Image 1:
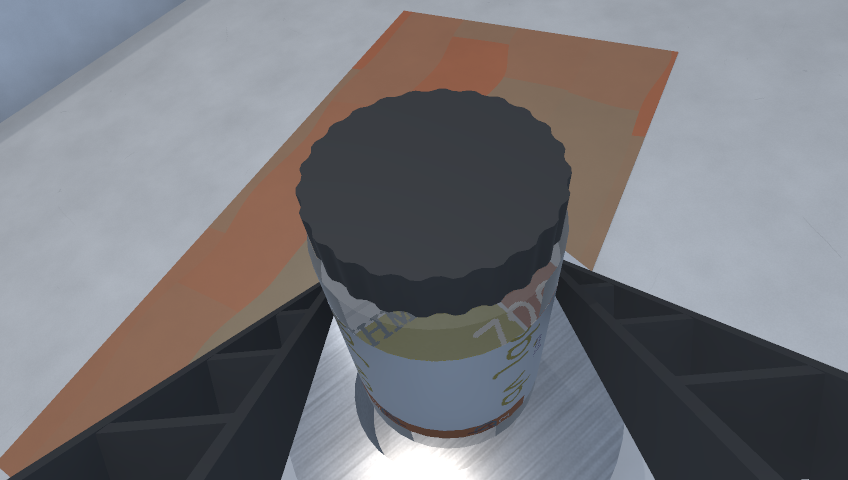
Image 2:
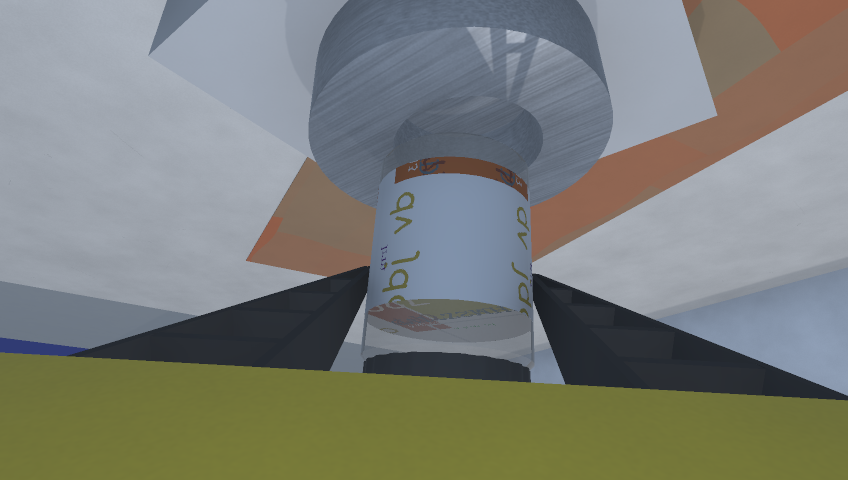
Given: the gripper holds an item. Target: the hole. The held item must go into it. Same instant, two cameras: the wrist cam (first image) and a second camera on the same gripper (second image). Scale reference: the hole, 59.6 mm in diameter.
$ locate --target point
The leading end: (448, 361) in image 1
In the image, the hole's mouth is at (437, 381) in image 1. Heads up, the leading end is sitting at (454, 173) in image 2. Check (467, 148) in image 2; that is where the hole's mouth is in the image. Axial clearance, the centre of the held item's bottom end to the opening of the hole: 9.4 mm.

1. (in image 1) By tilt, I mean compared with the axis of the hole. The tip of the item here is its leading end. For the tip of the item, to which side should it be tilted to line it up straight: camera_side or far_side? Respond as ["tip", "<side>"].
["tip", "far_side"]
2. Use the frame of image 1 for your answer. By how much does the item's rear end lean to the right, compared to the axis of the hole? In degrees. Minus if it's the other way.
4.5
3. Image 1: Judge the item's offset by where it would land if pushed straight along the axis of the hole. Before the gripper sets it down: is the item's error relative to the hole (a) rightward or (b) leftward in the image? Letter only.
a
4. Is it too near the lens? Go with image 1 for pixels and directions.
No
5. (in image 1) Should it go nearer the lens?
Yes
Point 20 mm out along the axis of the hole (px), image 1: (429, 359)
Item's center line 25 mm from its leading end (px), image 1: (445, 324)
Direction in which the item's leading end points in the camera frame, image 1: [0.08, 0.63, 0.77]
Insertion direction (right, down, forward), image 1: [0.15, 0.58, 0.80]
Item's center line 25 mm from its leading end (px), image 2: (451, 230)
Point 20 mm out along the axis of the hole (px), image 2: (469, 191)
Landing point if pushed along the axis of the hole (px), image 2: (453, 154)
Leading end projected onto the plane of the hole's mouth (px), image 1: (451, 371)
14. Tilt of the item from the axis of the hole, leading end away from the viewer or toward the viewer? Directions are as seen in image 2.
Toward
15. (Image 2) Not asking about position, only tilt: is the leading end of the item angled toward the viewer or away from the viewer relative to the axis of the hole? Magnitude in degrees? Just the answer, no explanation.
2.8 degrees toward
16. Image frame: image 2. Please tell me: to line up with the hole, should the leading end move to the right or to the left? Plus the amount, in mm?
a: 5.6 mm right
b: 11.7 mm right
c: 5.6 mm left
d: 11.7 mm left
a
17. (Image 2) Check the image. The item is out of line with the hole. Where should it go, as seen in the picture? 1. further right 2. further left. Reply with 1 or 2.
1
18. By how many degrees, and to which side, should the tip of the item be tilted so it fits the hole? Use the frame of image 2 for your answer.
4.2° to the left
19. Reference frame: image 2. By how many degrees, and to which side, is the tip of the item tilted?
4.2° to the right
